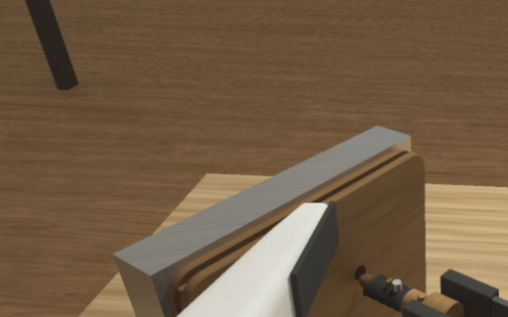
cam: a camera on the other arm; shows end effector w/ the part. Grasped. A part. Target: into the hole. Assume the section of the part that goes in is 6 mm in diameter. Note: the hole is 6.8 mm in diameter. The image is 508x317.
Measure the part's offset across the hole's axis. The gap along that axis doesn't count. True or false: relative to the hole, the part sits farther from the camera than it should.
True

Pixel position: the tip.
[362, 279]

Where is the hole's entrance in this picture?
[360, 273]

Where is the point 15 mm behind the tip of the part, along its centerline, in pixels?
[390, 293]

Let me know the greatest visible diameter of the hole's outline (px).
17

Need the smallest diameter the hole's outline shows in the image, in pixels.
10

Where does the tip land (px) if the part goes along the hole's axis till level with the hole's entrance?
[361, 279]

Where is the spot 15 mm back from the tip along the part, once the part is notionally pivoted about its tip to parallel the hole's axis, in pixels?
[391, 293]

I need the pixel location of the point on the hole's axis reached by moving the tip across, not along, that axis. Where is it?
[361, 273]
